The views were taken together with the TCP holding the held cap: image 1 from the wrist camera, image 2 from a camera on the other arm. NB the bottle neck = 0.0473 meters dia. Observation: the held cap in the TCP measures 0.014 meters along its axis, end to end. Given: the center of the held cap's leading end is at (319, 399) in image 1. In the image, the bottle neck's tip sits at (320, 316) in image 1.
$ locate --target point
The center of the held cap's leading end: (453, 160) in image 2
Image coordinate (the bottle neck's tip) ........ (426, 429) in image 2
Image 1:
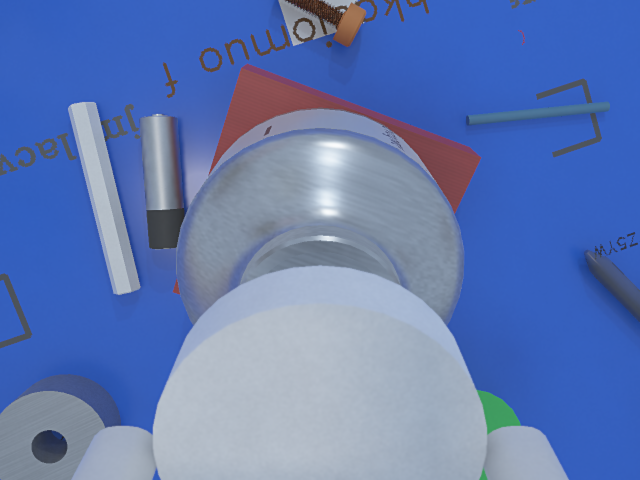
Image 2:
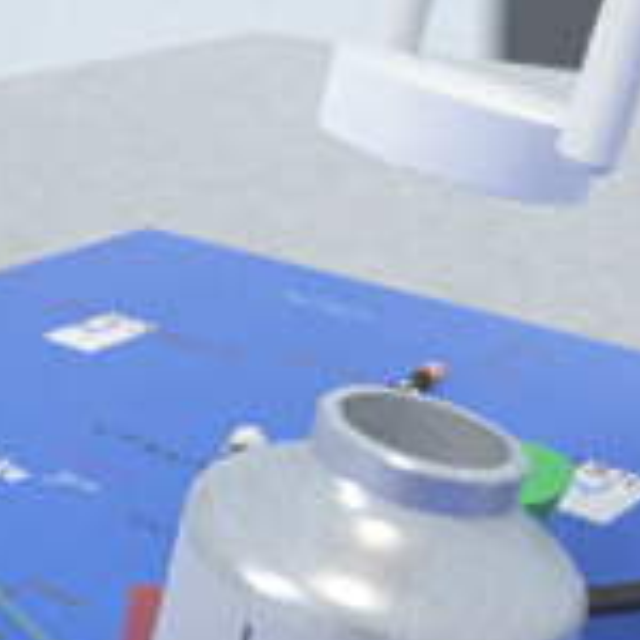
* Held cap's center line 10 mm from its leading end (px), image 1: (319, 436)
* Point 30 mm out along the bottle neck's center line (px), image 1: (320, 380)
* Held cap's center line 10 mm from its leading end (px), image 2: (469, 106)
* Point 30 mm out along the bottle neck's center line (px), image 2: (468, 294)
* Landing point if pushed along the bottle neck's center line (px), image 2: (375, 427)
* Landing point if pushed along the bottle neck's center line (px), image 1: (319, 272)

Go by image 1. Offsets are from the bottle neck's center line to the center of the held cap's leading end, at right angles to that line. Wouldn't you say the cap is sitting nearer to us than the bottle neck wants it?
Yes

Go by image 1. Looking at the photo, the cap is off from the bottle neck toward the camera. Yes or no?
Yes

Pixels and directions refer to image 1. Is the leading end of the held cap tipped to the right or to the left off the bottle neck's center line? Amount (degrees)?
0.0 deg

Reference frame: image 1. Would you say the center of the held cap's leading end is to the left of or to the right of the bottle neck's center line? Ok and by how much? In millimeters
0.1 mm left

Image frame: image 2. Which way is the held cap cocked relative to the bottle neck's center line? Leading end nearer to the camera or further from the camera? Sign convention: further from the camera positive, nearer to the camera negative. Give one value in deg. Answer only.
0.0
